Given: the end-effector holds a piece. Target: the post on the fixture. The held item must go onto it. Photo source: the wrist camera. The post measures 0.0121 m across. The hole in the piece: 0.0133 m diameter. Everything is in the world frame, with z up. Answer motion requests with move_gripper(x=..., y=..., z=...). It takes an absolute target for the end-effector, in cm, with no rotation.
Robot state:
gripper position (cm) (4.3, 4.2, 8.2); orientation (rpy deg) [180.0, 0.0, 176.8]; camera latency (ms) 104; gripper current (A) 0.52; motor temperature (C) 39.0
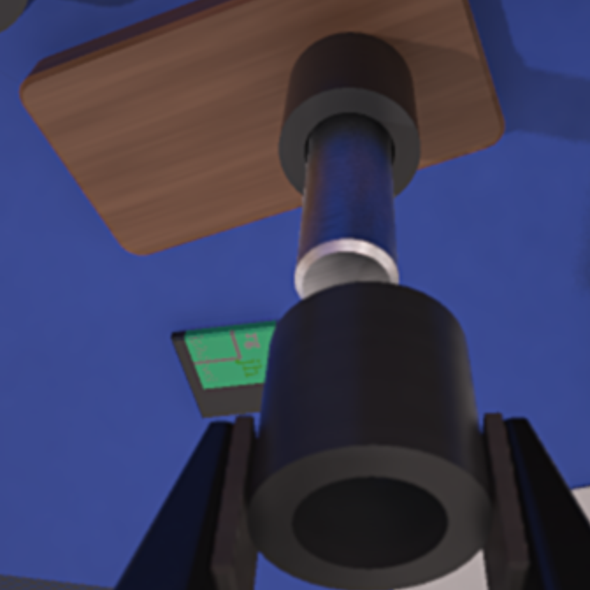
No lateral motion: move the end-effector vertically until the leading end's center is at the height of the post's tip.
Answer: move_gripper(x=4.3, y=4.2, z=7.1)
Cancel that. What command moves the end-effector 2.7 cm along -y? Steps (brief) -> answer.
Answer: Now at (4.3, 4.2, 8.2)
Move by (0.0, -2.7, 0.0)
x: 4.3 + 0.0 = 4.3
y: 4.2 - 2.7 = 1.5
z: 8.2 + 0.0 = 8.2
=> move_gripper(x=4.3, y=1.5, z=8.2)
